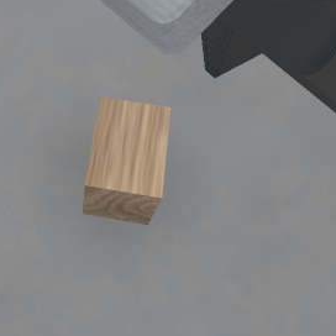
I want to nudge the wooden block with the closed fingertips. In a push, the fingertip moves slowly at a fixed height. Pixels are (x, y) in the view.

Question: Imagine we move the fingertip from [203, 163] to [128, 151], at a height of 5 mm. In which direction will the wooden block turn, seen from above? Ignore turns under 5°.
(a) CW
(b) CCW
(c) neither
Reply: b

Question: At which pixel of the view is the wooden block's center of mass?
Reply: [124, 162]

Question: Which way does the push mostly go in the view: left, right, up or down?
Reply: left
